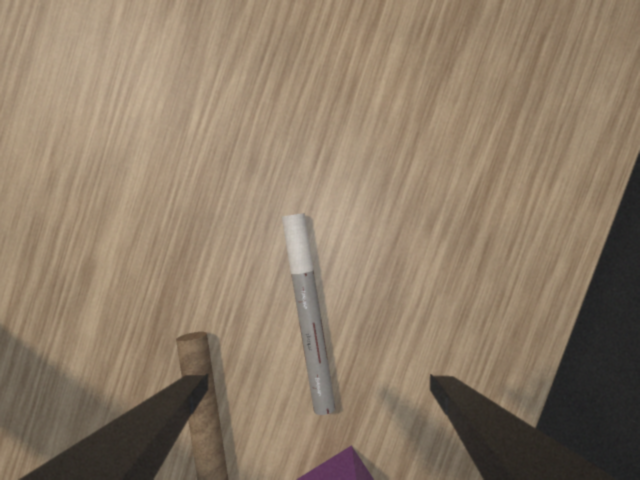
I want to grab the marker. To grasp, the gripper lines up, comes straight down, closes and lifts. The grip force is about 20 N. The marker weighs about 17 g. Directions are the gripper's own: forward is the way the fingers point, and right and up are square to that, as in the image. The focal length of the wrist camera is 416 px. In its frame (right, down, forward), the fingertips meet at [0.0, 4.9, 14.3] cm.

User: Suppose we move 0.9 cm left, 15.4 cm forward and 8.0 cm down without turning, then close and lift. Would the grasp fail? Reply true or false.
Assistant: false

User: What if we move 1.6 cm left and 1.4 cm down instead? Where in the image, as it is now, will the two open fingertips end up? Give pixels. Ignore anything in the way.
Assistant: [161, 420] and [381, 420]

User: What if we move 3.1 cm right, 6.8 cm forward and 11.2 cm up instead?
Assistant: [305, 102] and [460, 103]

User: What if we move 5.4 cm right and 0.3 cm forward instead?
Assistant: [365, 378] and [581, 378]
